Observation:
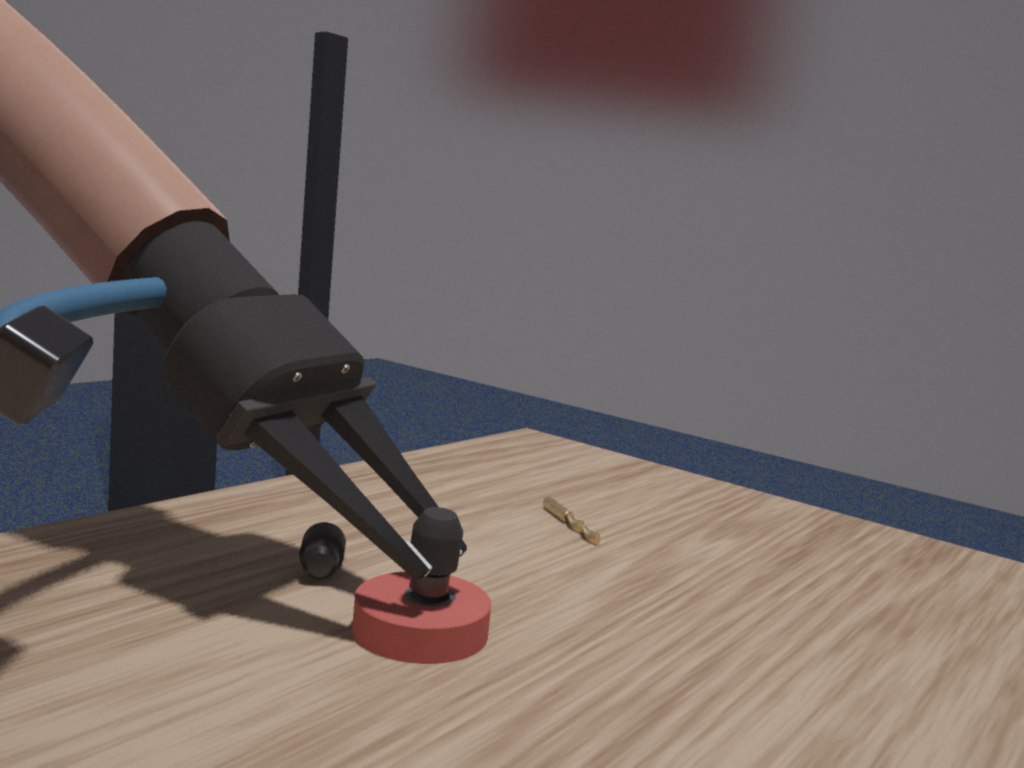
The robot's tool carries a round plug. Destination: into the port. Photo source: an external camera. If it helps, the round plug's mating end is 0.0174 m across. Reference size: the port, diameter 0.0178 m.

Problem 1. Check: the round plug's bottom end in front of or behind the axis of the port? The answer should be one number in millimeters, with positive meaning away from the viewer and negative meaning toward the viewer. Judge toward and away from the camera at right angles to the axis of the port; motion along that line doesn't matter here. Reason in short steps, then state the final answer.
Leading end at (427, 592), port at (430, 595)
Gap along the axis ≈ 3.2 mm
Pushed straight in, it lands at (427, 599)
Its miss has a component of 4.8 px toward the viewer
Scale that way ≈ 0.92 px/mm
Offset = 4.8 / 0.92 = 5.2 mm
Answer: -5.2

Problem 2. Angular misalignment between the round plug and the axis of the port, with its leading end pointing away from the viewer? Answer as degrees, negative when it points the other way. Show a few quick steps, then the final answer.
If it were straight, the round plug would be seen about 67° from end-on
It's seen about 64° from end-on
Its top leans 67 - 64 = 3° toward the viewer, so its leading end points away from the viewer
Answer: +3

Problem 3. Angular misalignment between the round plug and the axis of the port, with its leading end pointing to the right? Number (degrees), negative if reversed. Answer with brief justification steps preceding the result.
Leading end at (427, 592)
30 mm back along its center line: (438, 529)
If it were straight, that would be at (433, 528)
The difference has a component of 4.6 px to the right
At about 2.31 px/mm, that's 4.6 / 2.31 = 2.0 mm
Its top leans asin(2.0 / 30) = 4° that way, so its leading end points to the left
Answer: -4

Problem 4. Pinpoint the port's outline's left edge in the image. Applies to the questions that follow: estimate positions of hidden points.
(410, 593)

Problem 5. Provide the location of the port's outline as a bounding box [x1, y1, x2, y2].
[410, 587, 449, 603]

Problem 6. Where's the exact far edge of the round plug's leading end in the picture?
(428, 586)

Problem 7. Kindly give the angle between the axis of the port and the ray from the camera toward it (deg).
67

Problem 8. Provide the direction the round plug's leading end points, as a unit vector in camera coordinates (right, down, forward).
[-0.17, 0.96, 0.21]

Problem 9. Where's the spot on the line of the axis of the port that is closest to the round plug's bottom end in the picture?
(430, 588)
